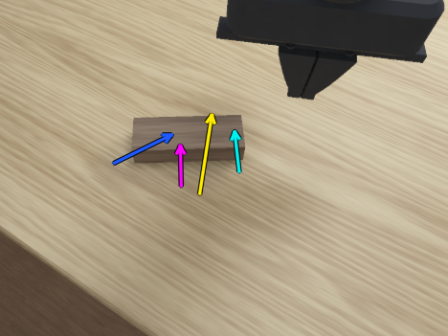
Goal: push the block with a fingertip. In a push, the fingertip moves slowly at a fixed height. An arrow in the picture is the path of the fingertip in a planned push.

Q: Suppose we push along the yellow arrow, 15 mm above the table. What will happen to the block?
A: It slides, and turns counterclockwise by about 45° (seen from above).
